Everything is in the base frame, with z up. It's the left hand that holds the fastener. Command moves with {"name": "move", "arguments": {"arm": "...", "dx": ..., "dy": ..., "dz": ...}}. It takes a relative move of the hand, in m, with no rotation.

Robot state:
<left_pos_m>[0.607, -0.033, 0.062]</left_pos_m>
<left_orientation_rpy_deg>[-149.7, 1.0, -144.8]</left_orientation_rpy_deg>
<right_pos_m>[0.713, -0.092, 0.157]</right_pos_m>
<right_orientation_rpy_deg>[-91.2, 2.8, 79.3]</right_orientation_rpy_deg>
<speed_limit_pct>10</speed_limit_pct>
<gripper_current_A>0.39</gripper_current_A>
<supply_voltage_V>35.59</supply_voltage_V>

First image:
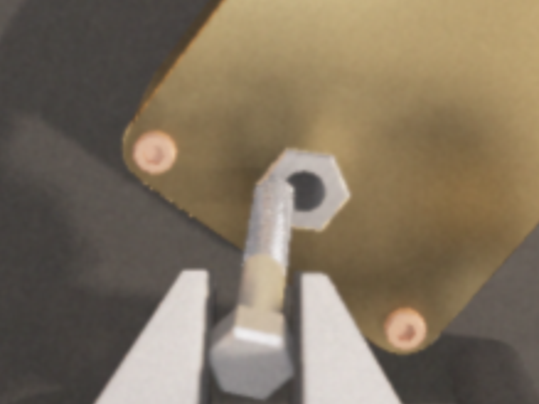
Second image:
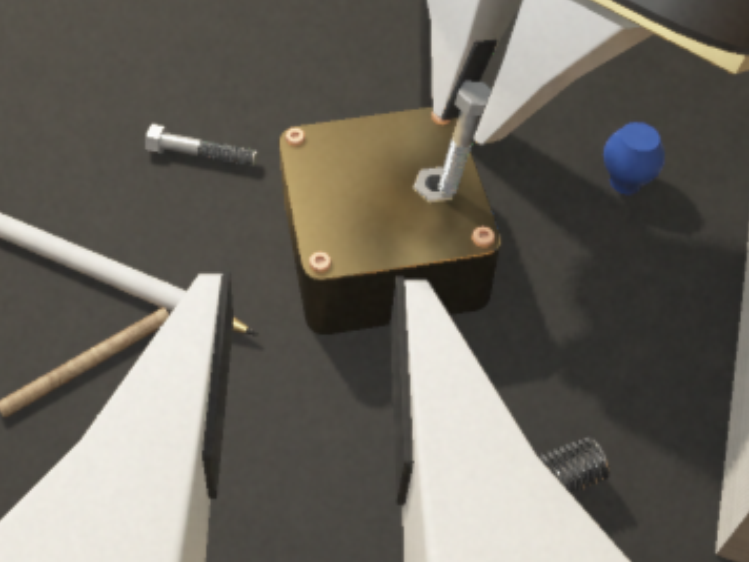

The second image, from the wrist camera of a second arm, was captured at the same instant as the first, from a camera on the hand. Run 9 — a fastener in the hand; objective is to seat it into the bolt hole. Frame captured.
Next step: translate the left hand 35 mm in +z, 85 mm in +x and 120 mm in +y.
{"name": "move", "arguments": {"arm": "left", "dx": 0.085, "dy": 0.120, "dz": 0.035}}
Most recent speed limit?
10%
